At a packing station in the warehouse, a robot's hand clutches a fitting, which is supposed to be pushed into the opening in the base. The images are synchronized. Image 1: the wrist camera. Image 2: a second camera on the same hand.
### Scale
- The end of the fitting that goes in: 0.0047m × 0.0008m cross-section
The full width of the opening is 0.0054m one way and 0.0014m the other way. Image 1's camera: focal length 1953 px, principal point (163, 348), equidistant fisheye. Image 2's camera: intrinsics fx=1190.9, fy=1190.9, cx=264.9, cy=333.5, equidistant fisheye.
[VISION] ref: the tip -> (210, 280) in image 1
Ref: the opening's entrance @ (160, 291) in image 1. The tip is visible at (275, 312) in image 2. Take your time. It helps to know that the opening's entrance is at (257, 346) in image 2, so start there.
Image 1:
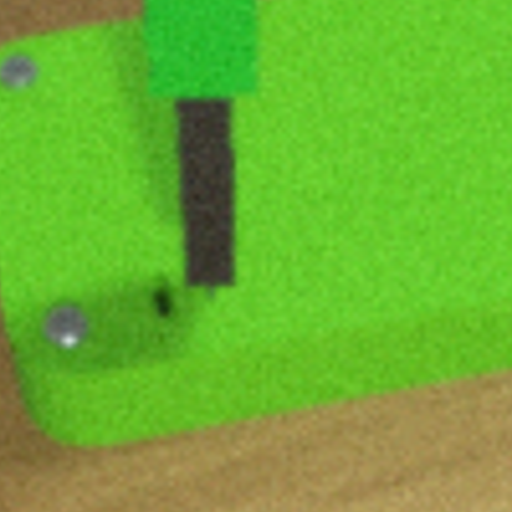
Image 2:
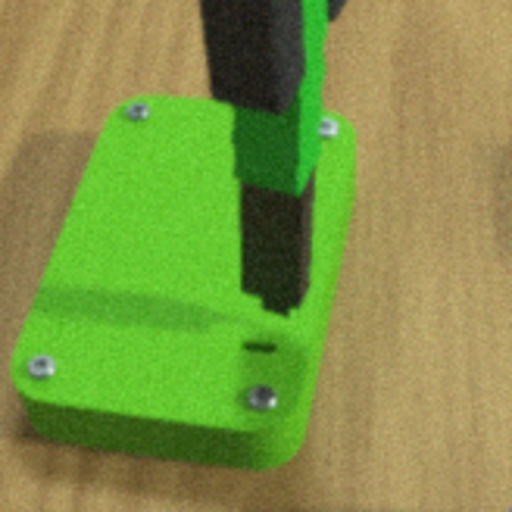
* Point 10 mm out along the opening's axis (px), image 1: (153, 223)
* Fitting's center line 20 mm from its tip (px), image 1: (206, 143)
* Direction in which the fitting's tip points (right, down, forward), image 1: [0.04, 0.54, 0.84]
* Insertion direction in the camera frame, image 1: [0.06, 0.59, 0.80]
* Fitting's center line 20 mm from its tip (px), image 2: (276, 223)
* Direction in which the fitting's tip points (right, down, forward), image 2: [0.00, 0.59, 0.81]
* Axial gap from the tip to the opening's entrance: 2.9 mm
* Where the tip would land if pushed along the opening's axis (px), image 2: (276, 324)
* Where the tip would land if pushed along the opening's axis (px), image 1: (212, 299)
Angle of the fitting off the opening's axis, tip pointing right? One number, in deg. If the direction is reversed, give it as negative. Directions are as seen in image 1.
-1
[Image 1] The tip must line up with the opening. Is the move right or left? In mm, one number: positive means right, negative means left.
-4.7
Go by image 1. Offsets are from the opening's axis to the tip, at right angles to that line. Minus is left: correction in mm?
-4.7 mm
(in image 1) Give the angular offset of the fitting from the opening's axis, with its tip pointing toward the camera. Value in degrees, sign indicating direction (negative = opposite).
-3
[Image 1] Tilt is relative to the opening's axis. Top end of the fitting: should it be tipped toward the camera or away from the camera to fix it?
away
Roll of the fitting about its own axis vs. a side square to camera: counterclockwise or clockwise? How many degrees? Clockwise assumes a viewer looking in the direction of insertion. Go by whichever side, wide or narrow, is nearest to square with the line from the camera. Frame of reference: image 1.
Hard to tell from this view: probably between 10 degrees clockwise and 20 degrees counterclockwise. I'd look again from closer, or from another side.
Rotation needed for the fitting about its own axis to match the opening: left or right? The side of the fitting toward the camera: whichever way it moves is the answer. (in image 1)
Right
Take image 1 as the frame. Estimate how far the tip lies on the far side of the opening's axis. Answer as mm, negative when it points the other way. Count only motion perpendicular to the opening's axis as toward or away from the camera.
-1.4
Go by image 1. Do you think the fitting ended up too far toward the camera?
Yes
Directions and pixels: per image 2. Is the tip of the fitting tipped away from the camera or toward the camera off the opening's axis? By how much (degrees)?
0 degrees
